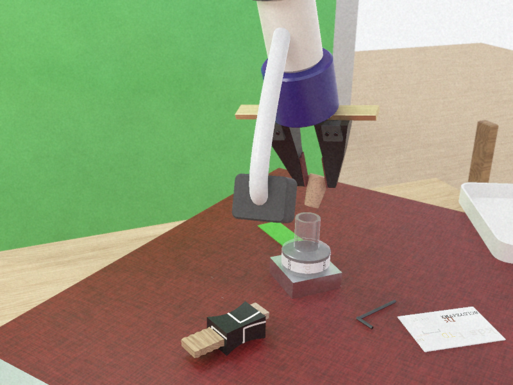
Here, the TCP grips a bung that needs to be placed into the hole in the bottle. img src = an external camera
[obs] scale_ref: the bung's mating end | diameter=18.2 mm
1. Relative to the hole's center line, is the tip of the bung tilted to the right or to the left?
Left
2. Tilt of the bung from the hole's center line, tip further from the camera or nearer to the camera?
Nearer
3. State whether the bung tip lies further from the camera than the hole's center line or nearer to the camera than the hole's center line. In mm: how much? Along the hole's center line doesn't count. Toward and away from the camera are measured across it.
Hard to tell from this view: probably between 4.0 mm further and 14.0 mm further. A closer look or another angle would help.
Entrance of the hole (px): (308, 217)
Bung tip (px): (311, 206)
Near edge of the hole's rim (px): (307, 221)
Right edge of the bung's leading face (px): (318, 207)
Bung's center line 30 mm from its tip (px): (319, 176)
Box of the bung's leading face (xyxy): [304, 204, 318, 208]
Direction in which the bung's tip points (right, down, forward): [-0.25, 0.96, 0.12]
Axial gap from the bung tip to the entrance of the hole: 9.7 mm
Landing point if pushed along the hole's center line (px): (310, 214)
